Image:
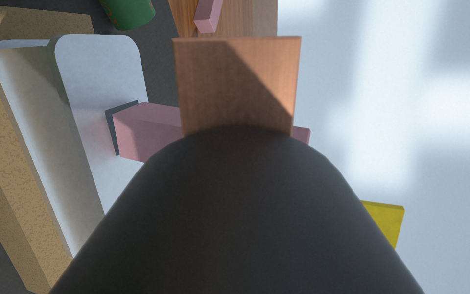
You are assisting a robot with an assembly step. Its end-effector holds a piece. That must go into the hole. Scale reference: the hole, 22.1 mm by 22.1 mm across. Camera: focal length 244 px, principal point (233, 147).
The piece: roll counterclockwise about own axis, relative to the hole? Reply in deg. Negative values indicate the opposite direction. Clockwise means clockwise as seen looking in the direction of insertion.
+2

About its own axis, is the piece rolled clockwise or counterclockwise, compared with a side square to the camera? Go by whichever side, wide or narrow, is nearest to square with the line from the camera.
Counterclockwise

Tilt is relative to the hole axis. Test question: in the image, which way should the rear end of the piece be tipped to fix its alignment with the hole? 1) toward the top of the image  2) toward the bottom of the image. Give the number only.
1

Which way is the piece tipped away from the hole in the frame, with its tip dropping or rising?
rising

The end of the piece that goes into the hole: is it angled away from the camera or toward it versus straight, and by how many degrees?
Toward the camera, 2°

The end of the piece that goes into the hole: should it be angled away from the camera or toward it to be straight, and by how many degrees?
Away from the camera, 2°

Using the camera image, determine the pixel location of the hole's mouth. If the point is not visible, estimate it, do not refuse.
(127, 126)

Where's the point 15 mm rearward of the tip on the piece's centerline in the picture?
(156, 133)

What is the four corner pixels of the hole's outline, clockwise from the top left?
(104, 110), (137, 99), (145, 139), (116, 156)

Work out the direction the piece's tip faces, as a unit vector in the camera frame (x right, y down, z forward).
[-0.94, -0.19, 0.27]

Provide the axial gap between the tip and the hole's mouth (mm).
1

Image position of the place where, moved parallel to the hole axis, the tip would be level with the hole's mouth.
(128, 128)

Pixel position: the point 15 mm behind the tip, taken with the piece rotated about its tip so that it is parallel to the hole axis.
(156, 129)

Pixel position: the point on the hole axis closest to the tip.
(129, 127)
